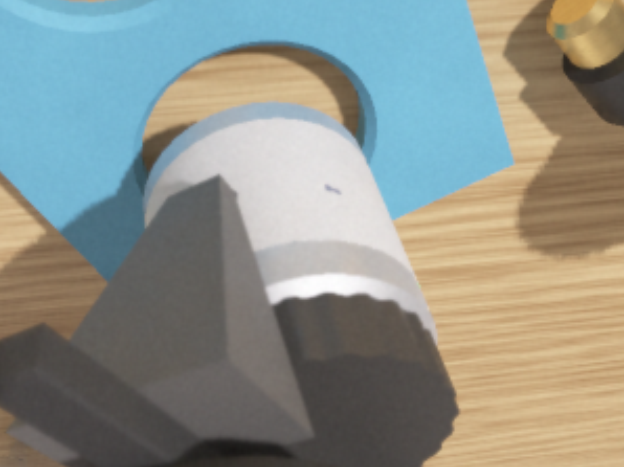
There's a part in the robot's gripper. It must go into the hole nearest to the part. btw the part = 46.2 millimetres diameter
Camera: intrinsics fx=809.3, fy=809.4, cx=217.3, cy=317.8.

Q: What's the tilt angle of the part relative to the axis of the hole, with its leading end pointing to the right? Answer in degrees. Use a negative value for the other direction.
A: 0

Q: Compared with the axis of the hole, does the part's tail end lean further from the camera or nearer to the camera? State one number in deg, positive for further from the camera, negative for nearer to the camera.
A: 0

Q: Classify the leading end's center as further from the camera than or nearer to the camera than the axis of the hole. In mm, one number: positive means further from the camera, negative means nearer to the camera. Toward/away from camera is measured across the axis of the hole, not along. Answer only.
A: +1.0

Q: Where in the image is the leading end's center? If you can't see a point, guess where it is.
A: [254, 193]

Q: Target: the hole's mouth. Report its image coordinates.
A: [256, 154]

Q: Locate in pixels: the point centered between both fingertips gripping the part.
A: [277, 277]

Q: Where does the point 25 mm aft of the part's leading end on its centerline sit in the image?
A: [277, 279]

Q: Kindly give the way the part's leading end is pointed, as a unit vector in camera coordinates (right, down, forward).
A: [-0.14, -0.74, 0.66]

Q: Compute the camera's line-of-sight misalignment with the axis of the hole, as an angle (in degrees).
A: 39

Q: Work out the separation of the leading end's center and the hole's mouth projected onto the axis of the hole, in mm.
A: 10.8

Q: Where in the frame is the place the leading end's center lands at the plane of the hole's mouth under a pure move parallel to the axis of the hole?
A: [245, 160]

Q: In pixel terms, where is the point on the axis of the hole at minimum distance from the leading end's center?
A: [265, 186]

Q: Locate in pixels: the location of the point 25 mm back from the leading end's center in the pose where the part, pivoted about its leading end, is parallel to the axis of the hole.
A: [277, 279]

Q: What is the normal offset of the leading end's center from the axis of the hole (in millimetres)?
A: 2.7
